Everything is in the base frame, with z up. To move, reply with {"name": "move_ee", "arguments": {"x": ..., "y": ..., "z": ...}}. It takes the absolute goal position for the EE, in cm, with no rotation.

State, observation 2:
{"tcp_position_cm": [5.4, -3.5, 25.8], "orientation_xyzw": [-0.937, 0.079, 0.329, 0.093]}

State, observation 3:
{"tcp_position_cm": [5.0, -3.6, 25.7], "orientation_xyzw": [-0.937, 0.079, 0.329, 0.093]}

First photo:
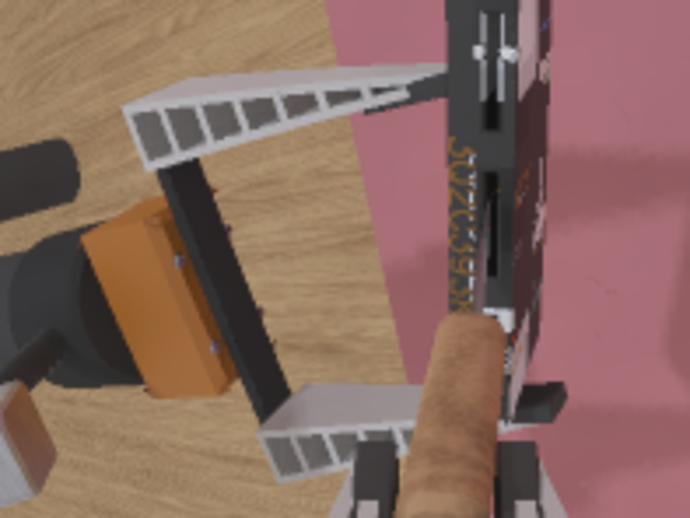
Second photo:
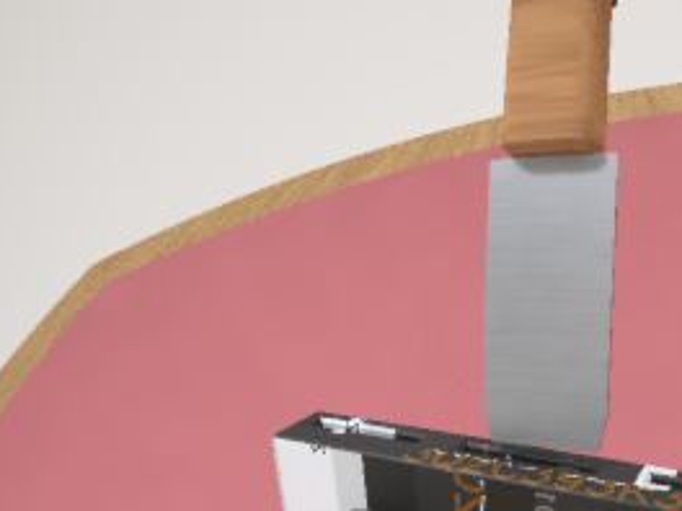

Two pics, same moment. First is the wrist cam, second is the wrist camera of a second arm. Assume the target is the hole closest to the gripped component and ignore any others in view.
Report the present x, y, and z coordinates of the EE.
[5.0, -3.6, 25.7]

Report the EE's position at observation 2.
[5.4, -3.5, 25.8]

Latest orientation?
[-0.937, 0.079, 0.329, 0.093]
